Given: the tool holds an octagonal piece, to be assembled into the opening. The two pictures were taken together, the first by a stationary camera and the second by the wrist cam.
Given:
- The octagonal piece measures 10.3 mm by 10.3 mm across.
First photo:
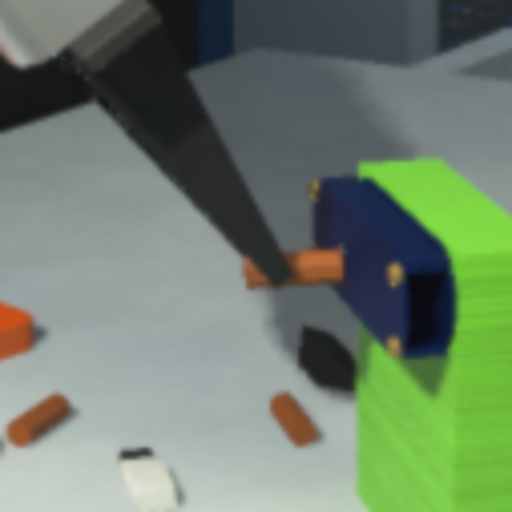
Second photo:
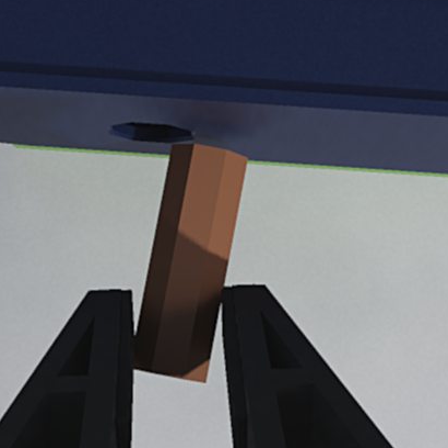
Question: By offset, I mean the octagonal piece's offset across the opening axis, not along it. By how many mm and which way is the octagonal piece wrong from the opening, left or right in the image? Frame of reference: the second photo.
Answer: 8.0 mm right
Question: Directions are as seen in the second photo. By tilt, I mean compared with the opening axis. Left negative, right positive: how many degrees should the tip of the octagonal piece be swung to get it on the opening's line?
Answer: -7°
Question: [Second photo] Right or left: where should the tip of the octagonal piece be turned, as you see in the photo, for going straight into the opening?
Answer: left
